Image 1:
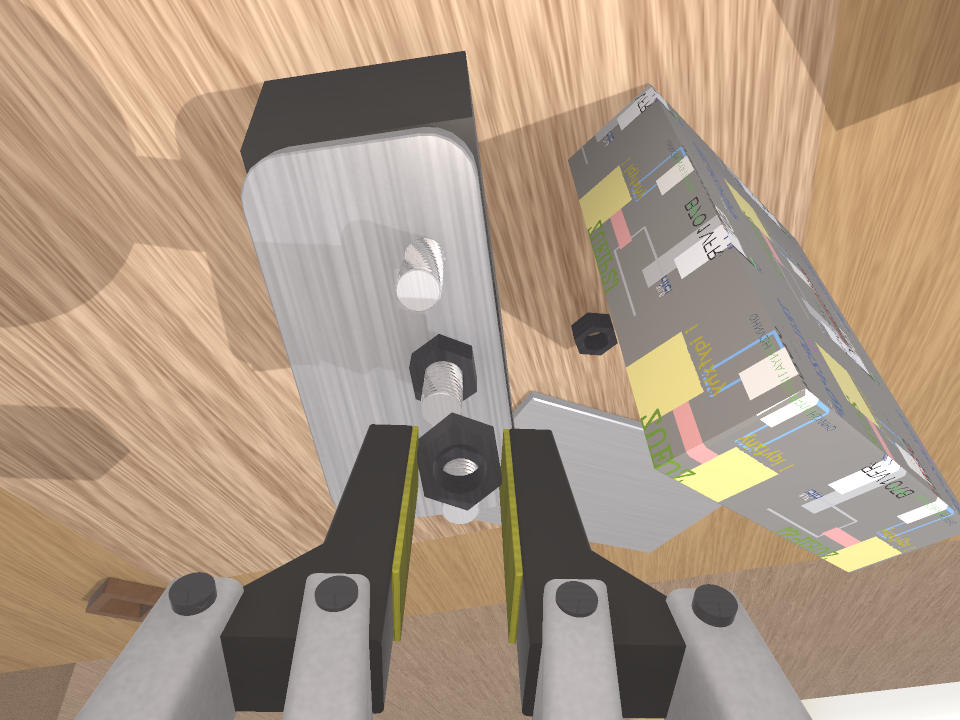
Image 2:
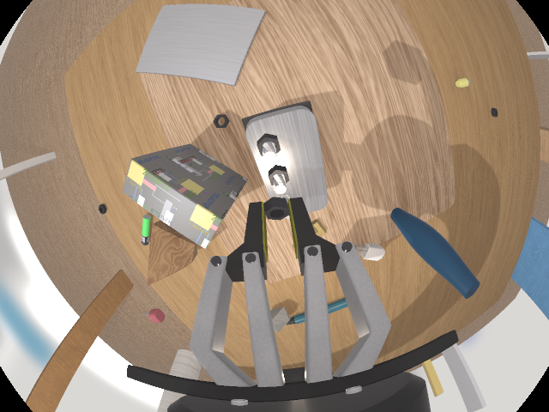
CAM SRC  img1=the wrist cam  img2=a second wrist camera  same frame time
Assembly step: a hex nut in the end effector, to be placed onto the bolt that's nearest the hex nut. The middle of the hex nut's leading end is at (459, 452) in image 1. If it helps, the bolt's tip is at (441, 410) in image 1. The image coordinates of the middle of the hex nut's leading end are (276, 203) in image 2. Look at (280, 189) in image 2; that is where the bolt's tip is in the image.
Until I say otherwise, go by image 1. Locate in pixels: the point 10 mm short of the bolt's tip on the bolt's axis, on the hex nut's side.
(438, 441)

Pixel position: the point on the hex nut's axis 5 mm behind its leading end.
(459, 464)

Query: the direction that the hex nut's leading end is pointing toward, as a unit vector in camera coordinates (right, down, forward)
[-0.04, -0.25, 0.97]

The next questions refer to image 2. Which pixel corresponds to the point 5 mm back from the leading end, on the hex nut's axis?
(276, 211)

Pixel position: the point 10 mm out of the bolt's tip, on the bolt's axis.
(282, 200)

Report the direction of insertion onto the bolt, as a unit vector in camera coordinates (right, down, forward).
[-0.07, -0.68, 0.73]

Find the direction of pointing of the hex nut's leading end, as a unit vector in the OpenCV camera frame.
[-0.07, -0.82, 0.57]

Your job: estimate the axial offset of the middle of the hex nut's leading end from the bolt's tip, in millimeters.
13 mm

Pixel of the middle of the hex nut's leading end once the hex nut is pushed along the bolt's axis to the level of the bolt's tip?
(274, 189)

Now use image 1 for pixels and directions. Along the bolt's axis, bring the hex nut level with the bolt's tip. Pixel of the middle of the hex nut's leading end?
(460, 412)

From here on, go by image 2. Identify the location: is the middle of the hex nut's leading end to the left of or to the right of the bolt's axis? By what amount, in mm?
Left, 4 mm

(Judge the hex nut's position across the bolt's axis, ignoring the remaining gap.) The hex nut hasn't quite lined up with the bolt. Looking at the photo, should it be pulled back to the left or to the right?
It should be pulled back to the right.

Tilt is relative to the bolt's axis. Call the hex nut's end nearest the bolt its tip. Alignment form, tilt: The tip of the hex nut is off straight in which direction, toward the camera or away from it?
The tip is off straight by 12° toward the camera.

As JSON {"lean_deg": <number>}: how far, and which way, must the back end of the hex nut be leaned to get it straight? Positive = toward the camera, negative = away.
{"lean_deg": 12}
